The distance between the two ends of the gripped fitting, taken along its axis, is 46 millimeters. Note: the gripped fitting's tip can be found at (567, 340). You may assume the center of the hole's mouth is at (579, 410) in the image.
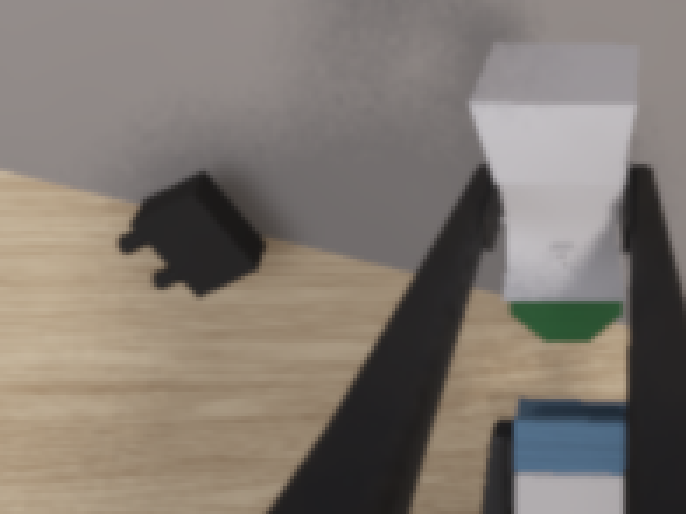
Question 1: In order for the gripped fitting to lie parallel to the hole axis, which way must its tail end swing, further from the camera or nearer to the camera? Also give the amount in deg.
Further, 1.2 degrees
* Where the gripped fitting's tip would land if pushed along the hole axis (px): (567, 425)
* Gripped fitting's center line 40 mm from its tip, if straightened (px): (569, 106)

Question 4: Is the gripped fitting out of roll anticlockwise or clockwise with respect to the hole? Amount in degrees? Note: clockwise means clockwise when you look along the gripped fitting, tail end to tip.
Anticlockwise, 0.7 degrees

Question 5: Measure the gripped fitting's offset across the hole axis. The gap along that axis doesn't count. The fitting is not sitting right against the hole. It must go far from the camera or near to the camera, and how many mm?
Far from the camera, by 3.1 mm.

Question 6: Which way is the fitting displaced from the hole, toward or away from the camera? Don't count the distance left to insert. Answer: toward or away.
toward
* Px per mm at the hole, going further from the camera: 4.6

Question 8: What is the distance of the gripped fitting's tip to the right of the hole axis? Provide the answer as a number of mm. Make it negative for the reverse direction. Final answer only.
-2.0

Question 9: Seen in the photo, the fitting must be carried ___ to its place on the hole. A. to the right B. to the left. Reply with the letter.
A
